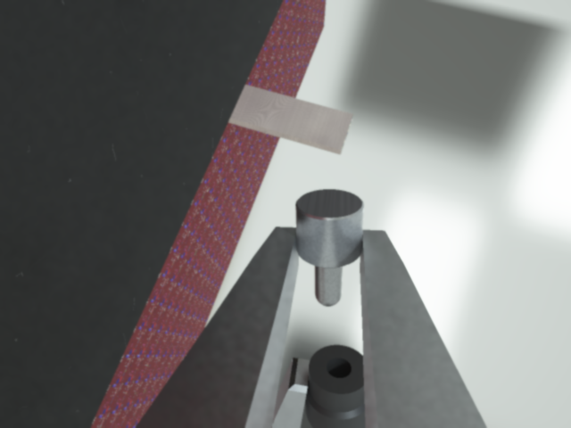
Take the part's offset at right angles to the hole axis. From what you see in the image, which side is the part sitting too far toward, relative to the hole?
The left
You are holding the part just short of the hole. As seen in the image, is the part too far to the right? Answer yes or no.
No
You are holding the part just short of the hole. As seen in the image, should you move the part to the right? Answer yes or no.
Yes
